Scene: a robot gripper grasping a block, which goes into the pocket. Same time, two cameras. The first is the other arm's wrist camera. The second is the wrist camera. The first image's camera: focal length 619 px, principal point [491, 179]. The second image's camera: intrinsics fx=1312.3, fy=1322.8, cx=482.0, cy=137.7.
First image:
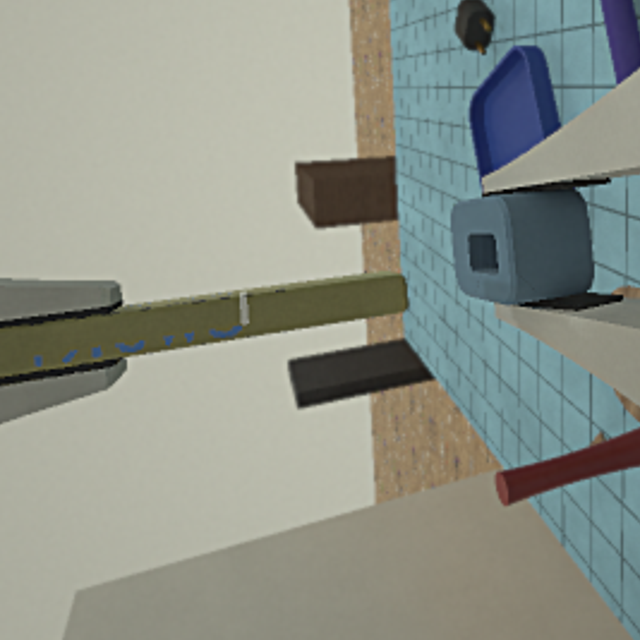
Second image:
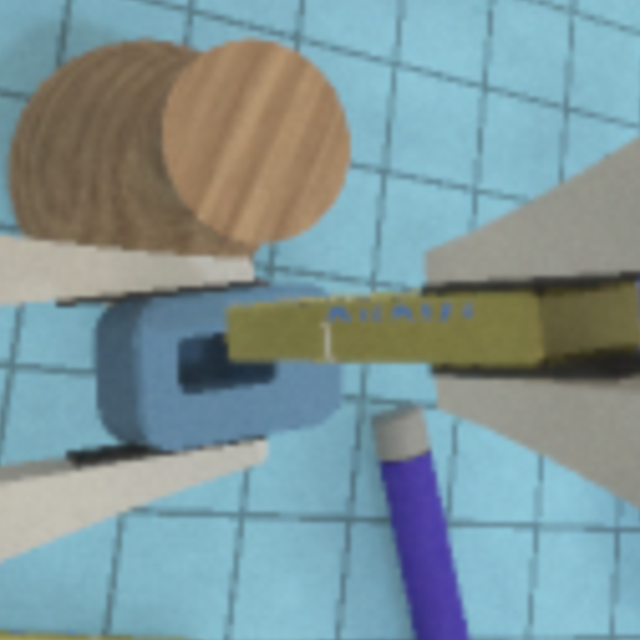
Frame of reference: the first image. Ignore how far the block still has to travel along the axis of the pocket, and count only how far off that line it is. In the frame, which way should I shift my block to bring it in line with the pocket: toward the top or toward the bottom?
top

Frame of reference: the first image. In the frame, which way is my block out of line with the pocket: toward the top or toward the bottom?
bottom
